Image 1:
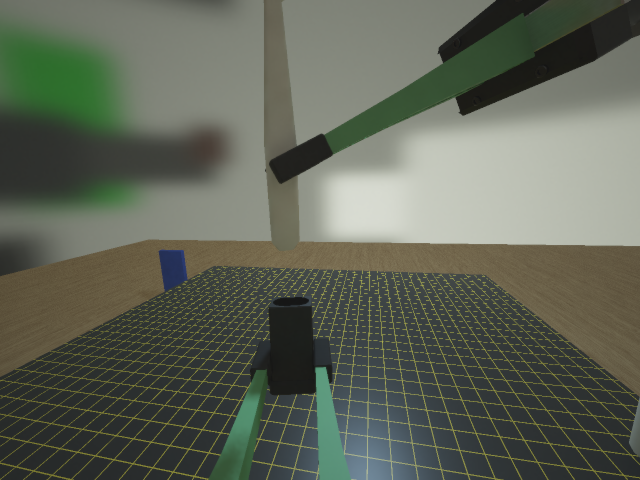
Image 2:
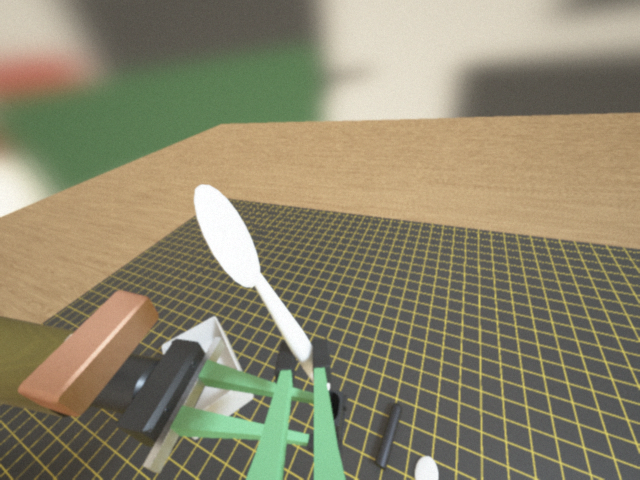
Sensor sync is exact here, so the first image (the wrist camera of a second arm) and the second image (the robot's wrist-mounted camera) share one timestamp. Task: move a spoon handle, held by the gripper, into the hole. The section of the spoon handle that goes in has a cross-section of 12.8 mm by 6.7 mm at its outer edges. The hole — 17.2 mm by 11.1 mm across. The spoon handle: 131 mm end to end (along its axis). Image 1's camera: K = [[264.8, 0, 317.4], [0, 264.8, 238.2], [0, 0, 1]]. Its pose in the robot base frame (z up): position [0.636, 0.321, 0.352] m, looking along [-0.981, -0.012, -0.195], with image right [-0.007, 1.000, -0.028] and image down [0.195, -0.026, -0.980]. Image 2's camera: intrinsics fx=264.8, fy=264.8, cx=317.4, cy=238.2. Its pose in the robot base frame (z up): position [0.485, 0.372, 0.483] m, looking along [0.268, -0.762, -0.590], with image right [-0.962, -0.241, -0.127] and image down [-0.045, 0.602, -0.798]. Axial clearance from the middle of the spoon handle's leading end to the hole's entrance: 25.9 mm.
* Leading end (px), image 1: (286, 248)
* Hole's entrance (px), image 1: (291, 301)
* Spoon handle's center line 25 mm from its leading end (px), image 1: (283, 194)
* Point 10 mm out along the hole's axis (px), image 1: (290, 281)
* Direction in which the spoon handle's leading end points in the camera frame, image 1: [0.00, 0.92, 0.39]
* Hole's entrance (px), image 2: (330, 405)
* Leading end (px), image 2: (325, 385)
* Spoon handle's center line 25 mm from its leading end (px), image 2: (311, 362)
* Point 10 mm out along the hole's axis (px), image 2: (329, 399)
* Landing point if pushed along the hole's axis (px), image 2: (327, 403)
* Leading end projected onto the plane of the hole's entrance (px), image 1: (288, 303)
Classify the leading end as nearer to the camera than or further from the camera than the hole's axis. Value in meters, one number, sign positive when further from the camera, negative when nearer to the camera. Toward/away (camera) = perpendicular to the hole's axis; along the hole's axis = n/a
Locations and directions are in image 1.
-0.002
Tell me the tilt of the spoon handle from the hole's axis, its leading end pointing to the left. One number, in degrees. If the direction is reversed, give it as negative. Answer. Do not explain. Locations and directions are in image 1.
-1
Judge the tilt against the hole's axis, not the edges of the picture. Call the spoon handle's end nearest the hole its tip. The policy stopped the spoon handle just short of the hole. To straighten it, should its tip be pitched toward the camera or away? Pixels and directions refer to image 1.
Its tip should be pitched toward the camera.
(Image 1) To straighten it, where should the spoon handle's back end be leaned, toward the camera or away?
It should be leaned away from the camera.
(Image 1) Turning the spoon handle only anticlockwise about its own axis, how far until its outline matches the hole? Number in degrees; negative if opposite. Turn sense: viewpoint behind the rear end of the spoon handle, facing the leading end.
-14
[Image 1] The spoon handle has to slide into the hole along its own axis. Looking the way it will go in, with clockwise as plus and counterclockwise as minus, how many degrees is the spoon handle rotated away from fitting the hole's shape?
-14°
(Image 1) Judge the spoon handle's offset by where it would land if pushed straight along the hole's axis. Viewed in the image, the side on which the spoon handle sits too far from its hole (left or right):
Left
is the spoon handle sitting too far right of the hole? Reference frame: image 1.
no
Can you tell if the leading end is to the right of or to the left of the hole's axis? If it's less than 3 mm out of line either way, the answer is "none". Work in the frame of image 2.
none
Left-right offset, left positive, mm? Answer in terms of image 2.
2 mm
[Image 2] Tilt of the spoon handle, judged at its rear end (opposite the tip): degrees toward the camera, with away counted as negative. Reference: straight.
-3°
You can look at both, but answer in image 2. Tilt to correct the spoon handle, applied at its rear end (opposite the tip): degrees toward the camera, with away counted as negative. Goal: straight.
3°
